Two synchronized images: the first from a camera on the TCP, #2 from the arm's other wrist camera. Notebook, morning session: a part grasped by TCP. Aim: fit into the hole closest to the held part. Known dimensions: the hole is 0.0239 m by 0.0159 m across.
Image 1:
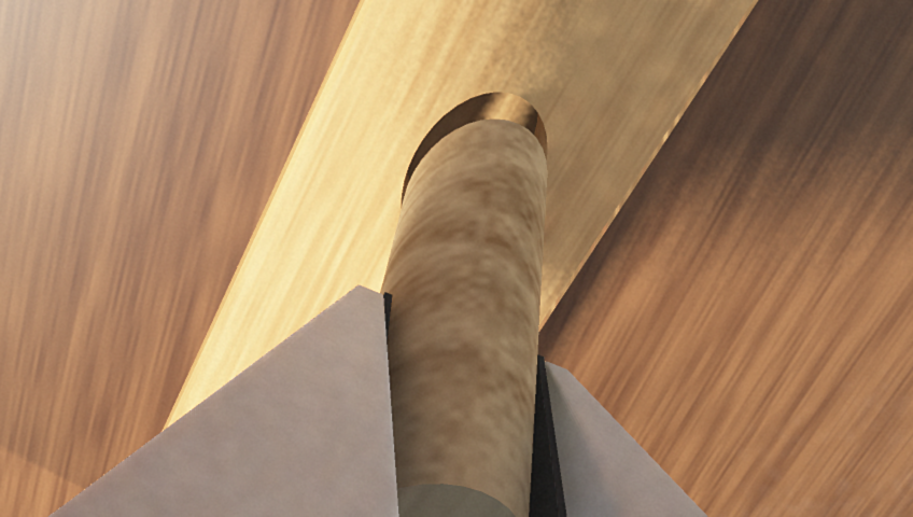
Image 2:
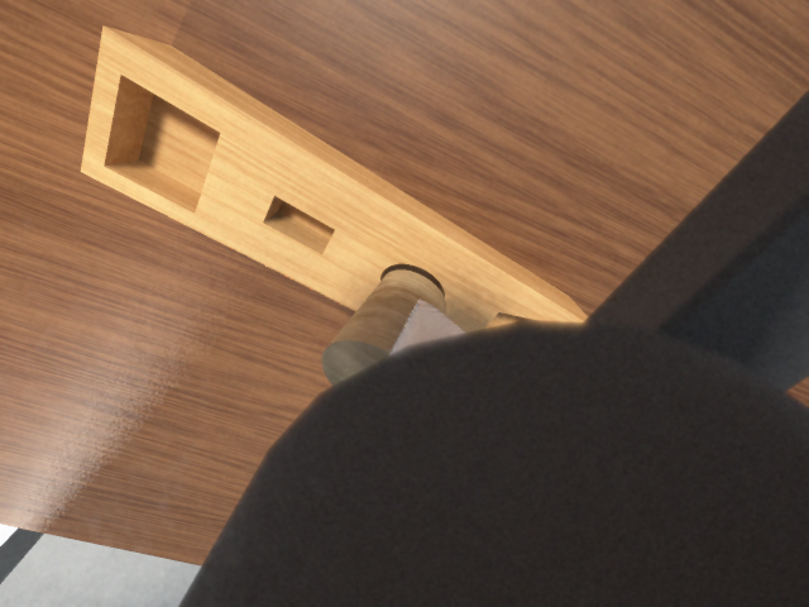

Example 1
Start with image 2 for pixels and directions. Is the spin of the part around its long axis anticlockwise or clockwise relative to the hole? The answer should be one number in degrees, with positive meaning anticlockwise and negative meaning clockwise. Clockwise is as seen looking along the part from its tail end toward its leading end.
1
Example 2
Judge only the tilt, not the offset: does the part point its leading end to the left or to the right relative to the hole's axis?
right
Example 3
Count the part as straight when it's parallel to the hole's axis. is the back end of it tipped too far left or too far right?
left
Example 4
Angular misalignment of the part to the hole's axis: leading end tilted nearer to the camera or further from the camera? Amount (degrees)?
8° further
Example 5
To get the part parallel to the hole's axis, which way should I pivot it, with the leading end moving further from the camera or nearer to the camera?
nearer
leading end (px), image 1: (472, 198)
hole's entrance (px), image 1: (473, 180)
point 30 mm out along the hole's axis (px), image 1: (478, 308)
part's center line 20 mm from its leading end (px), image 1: (454, 315)
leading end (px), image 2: (414, 296)
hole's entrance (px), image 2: (413, 289)
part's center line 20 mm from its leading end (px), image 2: (402, 322)
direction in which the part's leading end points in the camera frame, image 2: [0.19, -0.36, 0.91]
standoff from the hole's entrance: 5.8 mm
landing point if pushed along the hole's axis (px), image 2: (413, 288)
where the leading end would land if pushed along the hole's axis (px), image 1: (472, 178)
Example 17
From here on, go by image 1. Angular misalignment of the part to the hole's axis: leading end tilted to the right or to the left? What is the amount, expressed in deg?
7° right
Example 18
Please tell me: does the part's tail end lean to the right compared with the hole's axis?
no
